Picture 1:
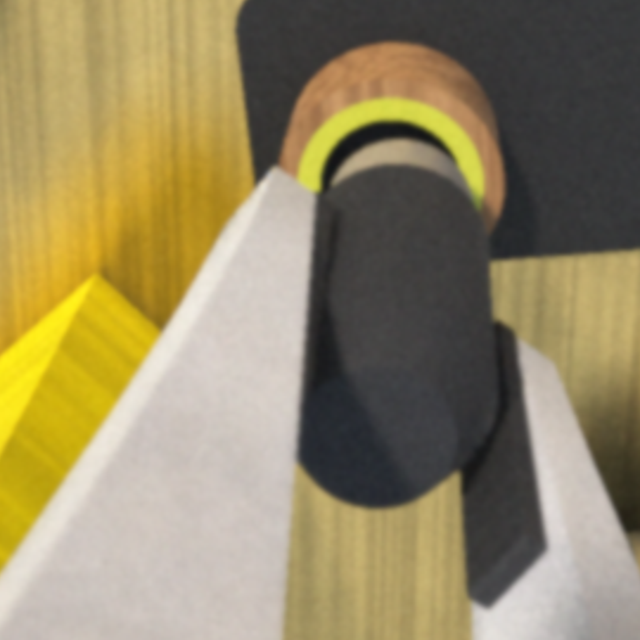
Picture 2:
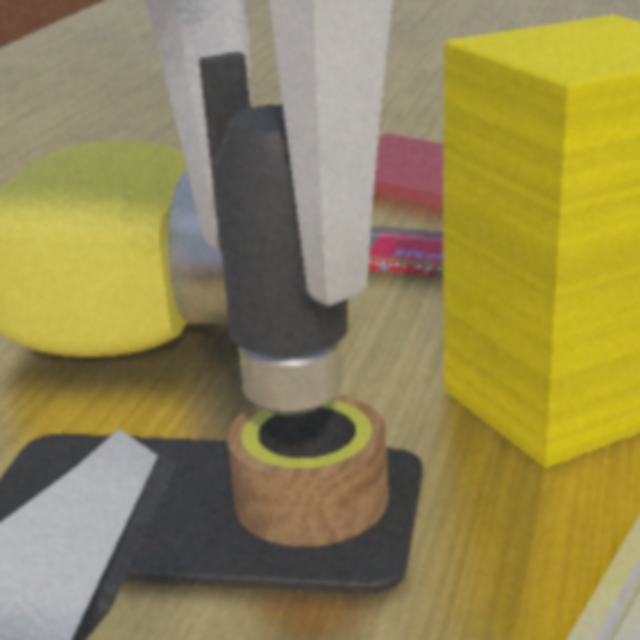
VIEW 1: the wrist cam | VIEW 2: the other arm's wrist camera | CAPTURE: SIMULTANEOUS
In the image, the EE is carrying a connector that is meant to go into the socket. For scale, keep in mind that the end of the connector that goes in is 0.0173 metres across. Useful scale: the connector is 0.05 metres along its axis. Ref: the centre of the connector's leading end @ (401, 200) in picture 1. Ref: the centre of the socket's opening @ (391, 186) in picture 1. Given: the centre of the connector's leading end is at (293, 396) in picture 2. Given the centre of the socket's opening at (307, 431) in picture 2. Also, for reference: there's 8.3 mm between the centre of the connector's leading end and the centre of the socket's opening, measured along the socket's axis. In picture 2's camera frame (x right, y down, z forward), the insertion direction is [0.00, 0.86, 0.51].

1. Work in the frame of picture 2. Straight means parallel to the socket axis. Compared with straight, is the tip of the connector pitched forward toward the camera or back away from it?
The tip is pitched back away from the camera.
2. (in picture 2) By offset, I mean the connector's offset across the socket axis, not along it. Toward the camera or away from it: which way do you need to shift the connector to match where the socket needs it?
Away
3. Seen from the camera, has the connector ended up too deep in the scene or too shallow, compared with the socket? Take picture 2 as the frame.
Too shallow
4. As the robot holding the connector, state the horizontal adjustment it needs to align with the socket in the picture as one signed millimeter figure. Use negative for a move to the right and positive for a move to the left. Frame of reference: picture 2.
-2.0 mm
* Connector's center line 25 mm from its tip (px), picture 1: (391, 296)
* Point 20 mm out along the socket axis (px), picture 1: (385, 258)
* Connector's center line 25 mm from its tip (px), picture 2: (285, 268)
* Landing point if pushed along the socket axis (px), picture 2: (296, 436)
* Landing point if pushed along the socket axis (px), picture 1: (402, 173)
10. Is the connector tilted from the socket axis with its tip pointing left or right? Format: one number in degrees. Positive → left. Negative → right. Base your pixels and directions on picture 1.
-1
